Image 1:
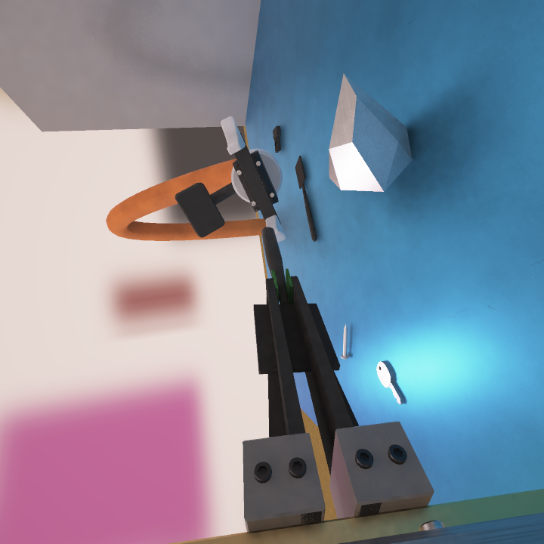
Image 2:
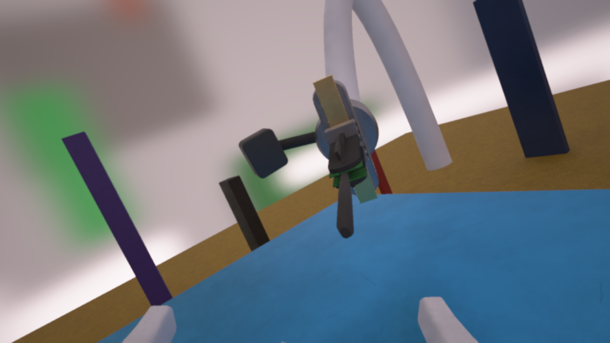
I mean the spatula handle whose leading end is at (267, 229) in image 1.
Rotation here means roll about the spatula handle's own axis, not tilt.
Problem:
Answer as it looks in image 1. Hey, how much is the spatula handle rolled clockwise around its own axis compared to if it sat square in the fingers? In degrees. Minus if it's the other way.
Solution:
5

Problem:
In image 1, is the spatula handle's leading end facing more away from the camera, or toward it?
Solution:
Away
